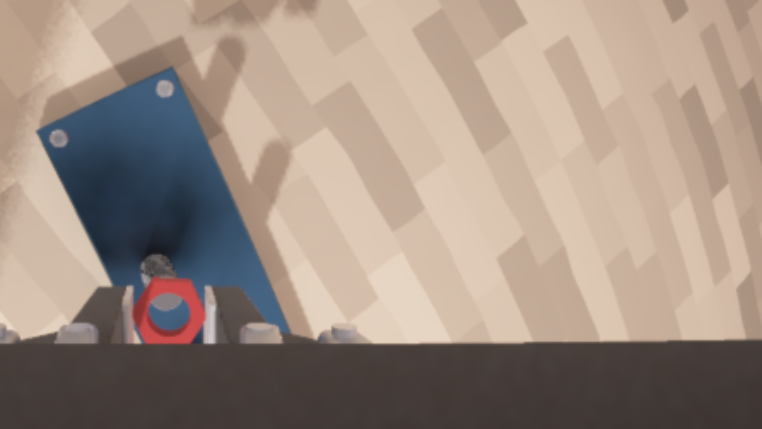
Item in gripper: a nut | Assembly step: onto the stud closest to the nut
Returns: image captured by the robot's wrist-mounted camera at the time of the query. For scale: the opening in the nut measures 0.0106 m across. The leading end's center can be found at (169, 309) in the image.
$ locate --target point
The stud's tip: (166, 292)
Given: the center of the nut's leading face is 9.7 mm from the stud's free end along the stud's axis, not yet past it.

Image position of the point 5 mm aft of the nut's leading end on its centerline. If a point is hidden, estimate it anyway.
(169, 312)

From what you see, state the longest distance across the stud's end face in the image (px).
36 px

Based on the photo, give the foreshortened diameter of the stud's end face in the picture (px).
35 px

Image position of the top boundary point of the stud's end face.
(166, 275)

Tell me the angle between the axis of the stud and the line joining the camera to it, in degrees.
14°

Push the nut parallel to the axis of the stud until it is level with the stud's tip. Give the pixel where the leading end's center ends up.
(166, 300)

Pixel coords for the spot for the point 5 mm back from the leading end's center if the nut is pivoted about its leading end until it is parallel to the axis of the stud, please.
(172, 314)

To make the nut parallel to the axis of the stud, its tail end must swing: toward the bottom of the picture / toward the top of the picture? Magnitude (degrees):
down, 5°

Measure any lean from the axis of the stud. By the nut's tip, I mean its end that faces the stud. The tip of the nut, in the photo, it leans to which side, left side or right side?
right

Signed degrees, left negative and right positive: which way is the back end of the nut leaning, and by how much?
-8°

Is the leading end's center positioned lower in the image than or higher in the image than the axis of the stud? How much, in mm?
lower, 2 mm
